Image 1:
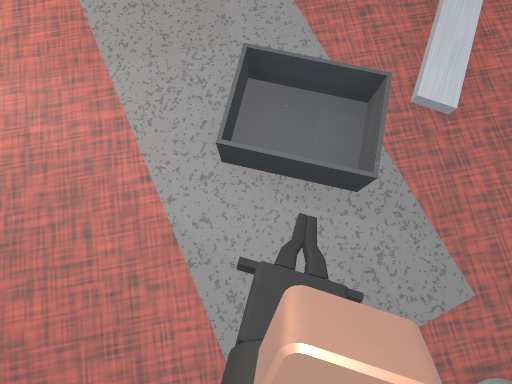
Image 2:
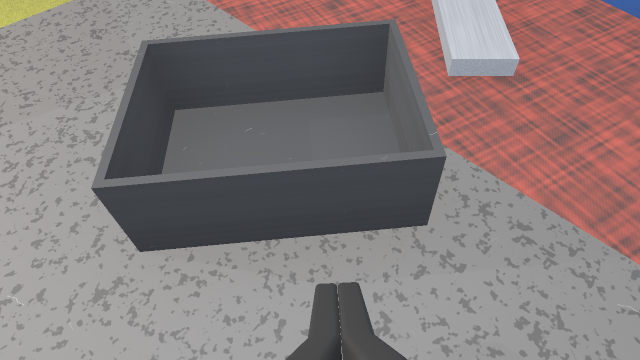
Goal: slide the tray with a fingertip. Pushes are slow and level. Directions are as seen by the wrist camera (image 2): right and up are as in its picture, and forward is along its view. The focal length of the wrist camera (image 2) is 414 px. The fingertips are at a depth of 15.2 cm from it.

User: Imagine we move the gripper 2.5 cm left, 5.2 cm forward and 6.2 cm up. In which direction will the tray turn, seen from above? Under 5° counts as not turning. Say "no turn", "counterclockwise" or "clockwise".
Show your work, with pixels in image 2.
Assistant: The push goes from (337, 296) to (283, 140).
In image 2, it goes mostly up.
The center of mass is at (277, 136). Projected to the push's height, it's at (275, 125).
The push's line passes through the center of mass.
Pushing up, through the center of mass, slides it with almost no turn.
Answer: no turn
